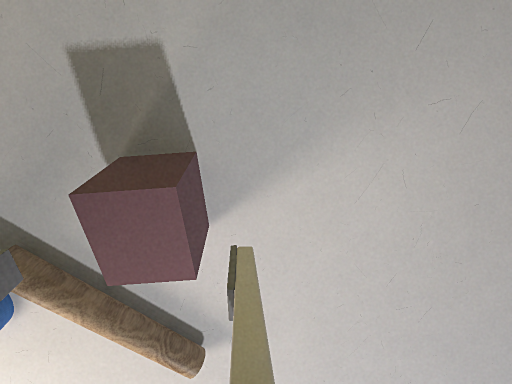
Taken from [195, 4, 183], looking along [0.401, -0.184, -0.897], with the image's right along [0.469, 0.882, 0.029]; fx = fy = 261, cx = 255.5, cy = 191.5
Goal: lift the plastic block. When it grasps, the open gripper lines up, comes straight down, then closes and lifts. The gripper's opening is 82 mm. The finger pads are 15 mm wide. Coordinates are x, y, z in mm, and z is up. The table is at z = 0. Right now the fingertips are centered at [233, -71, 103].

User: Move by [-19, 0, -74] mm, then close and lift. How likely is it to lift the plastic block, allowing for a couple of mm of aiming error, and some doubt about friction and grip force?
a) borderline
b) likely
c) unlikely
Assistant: c

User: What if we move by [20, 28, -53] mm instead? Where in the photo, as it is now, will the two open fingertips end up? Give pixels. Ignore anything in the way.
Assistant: [153, 205] and [295, 204]

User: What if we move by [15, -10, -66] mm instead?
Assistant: [107, 214] and [235, 212]

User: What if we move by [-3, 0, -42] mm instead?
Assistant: [76, 204] and [233, 203]

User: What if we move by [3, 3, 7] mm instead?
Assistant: [13, 279] and [241, 275]
